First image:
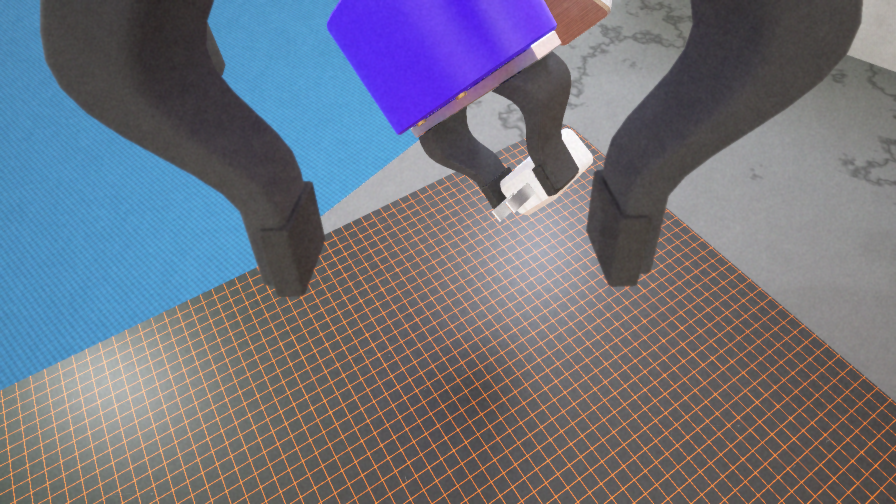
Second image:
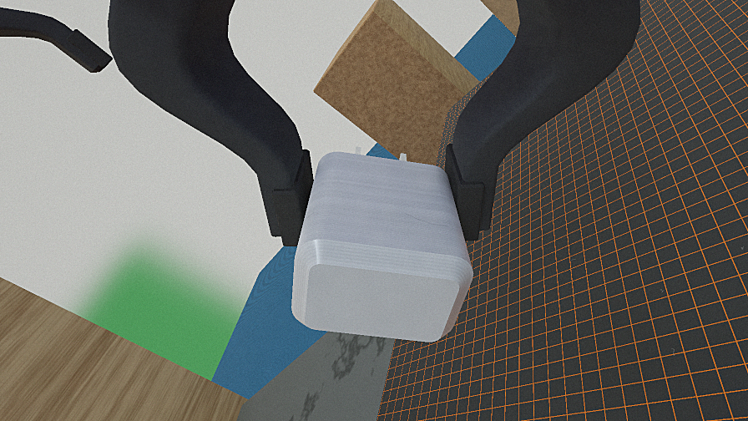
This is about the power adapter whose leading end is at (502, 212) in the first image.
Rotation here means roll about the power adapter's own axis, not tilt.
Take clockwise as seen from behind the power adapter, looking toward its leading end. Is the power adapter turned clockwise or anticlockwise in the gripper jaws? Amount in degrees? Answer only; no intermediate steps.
11° clockwise
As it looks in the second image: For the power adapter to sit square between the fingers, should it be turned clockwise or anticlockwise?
Anticlockwise
